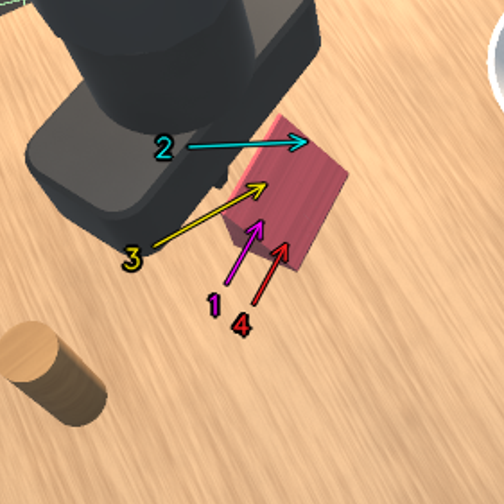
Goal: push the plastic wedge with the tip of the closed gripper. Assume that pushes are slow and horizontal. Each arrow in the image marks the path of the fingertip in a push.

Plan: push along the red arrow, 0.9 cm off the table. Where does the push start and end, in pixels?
From (253, 304) to (285, 244)

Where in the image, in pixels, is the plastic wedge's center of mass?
(280, 194)

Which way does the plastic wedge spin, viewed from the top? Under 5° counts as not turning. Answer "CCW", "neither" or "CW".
CCW
